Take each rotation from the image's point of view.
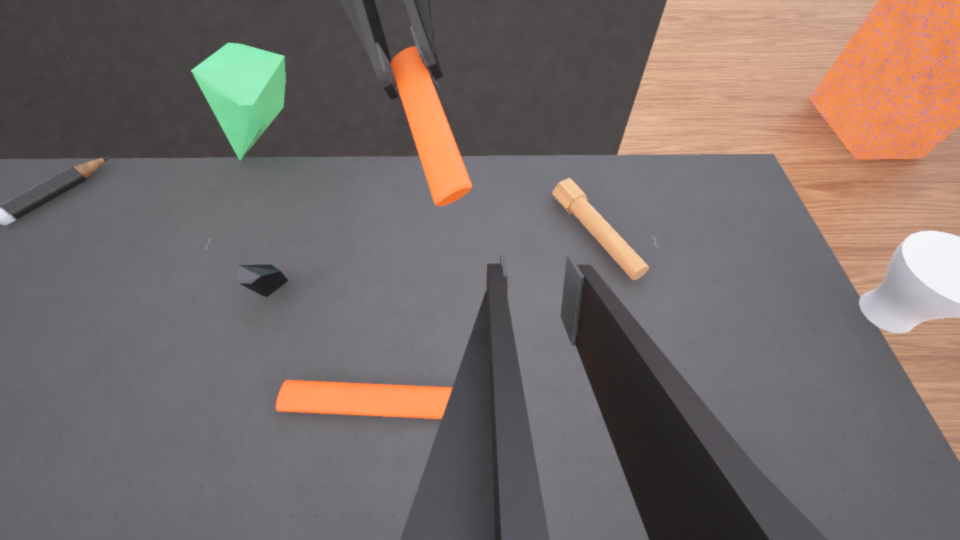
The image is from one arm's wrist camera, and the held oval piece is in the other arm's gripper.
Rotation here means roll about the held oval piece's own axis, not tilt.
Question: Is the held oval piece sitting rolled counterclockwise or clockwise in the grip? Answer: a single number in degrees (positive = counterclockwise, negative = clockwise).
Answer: +6

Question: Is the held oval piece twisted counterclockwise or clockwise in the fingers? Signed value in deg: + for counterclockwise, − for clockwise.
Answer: +6

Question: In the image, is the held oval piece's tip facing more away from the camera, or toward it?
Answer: toward
